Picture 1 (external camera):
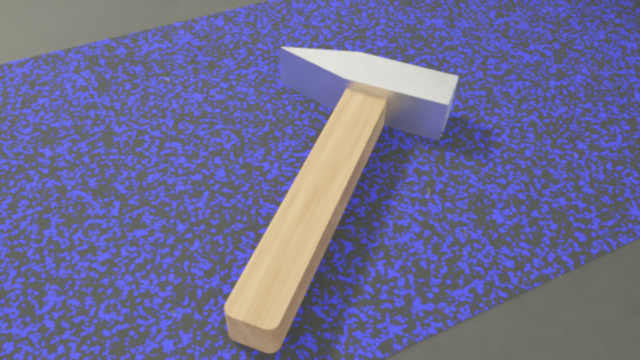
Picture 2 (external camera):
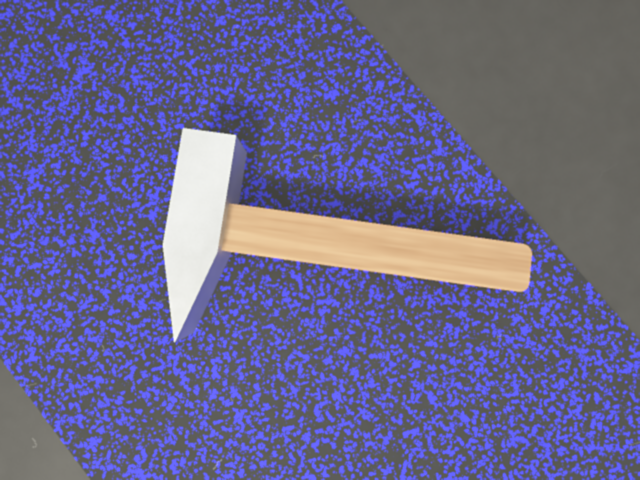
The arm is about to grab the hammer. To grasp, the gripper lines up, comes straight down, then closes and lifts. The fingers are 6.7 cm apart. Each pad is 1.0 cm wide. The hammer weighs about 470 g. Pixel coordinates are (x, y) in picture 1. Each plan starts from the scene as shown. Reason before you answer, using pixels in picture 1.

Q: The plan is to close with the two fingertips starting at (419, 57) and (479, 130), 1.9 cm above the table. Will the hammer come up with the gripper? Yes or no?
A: Way in: clear.
The fingers overlap it by 0.7 cm from their tips.
They meet a corner or a slope.
That's too steep for friction to hold.
Answer: No

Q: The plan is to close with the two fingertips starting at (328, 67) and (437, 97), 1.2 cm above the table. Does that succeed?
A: Way in: a finger hits the hammer at (442, 82).
Answer: No.

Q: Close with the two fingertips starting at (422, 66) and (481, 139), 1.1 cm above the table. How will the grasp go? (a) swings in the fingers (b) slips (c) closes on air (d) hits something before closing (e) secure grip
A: Way in: clear.
The fingers overlap it by 1.5 cm from their tips.
They meet a corner or a slope.
That's too steep for friction to hold.
Answer: b

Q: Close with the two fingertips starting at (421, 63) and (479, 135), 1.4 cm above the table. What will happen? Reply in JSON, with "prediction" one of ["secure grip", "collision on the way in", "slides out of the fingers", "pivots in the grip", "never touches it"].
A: Way in: clear.
The fingers overlap it by 1.3 cm from their tips.
They meet a corner or a slope.
That's too steep for friction to hold.
Answer: {"prediction": "slides out of the fingers"}

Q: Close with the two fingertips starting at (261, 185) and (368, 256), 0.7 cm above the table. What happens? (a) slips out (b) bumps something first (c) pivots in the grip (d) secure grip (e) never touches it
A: Way in: clear.
The fingers overlap it by 1.3 cm from their tips.
Width at the pads: 2.7 cm
Once gripped, the pads press on it about 20° from head-on.
Weight: about 470 g
Center of mass: (373, 99), 8.9 cm horizontally from the middle of where it's gripped
That's more twist than the pads can resist.
Answer: c

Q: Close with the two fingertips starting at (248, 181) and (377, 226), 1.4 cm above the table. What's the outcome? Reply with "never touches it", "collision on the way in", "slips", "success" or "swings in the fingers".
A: Way in: clear.
The fingers overlap it by 0.6 cm from their tips.
Width at the pads: 2.3 cm
Once gripped, the pads press on it head-on.
Weight: about 470 g
Center of mass: (373, 99), 8.6 cm horizontally from the middle of where it's gripped
That's more twist than the pads can resist.
Answer: swings in the fingers
